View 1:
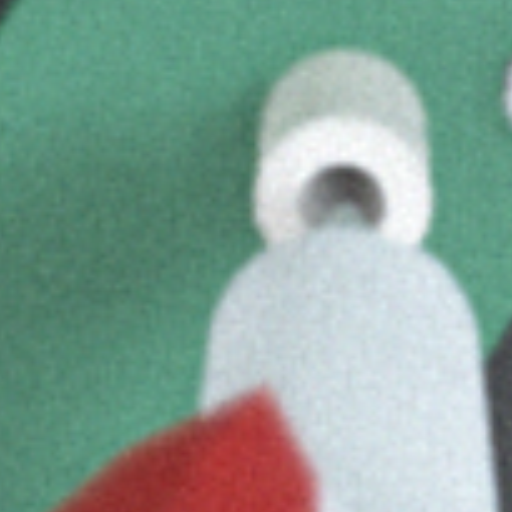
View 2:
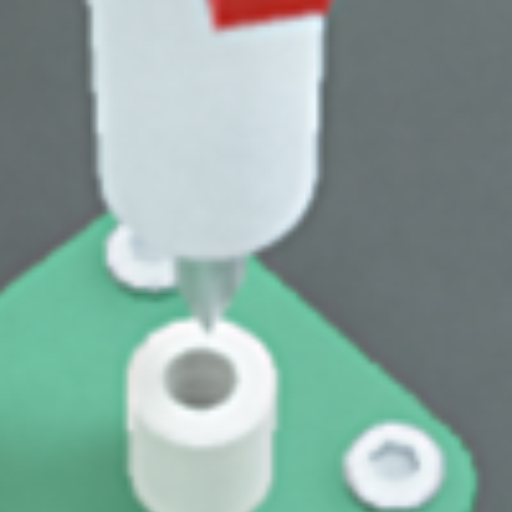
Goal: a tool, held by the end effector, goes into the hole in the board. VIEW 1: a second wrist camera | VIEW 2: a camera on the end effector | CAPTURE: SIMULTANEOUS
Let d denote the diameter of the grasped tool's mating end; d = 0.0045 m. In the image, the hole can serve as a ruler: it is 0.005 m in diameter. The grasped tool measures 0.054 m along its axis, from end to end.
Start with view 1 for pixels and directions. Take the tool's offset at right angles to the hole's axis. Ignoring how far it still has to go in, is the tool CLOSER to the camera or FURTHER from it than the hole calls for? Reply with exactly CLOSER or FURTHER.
CLOSER
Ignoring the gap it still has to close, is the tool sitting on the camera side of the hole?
Yes
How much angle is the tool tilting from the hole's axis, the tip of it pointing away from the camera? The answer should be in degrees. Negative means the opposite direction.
0
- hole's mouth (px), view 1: x=342, y=205
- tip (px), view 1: x=344, y=209
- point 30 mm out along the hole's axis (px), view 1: x=338, y=490
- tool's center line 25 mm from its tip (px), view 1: x=342, y=446
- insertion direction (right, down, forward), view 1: [0.00, -0.18, 0.98]
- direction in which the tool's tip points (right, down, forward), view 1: [0.00, -0.18, 0.98]
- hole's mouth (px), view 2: x=200, y=378
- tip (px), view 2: x=208, y=330
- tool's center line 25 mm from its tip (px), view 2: x=207, y=79
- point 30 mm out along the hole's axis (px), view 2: x=198, y=81
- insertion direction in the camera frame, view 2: [0.00, 0.48, 0.88]
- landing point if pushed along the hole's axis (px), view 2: x=208, y=362
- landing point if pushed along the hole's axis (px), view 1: x=345, y=182
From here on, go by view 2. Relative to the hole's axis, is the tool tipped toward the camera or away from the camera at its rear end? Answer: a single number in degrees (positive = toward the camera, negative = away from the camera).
0
